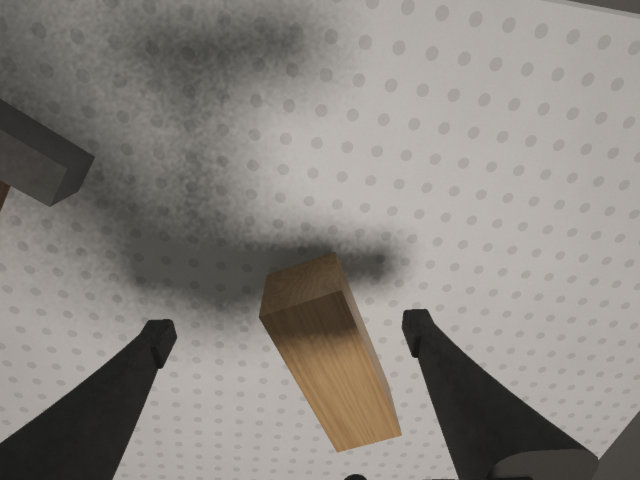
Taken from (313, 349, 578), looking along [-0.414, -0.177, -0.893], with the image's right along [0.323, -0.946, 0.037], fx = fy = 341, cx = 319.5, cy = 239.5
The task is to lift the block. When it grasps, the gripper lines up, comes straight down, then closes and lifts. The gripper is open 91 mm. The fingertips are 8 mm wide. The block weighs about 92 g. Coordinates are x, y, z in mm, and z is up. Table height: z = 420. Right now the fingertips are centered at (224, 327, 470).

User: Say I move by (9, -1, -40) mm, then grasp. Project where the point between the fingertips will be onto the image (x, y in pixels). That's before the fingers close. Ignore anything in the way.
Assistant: (300, 256)

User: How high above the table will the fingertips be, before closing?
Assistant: 11 mm

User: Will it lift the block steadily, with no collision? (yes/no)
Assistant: no

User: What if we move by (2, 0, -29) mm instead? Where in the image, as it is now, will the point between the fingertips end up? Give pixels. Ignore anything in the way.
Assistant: (293, 280)

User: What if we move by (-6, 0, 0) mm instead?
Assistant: (285, 335)

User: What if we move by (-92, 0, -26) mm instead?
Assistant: (246, 412)

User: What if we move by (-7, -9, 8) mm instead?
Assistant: (304, 356)

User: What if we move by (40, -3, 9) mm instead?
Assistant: (333, 253)

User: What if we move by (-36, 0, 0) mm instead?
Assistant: (266, 384)

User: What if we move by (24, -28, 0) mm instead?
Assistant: (376, 294)

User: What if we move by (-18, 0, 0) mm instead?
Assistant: (277, 356)
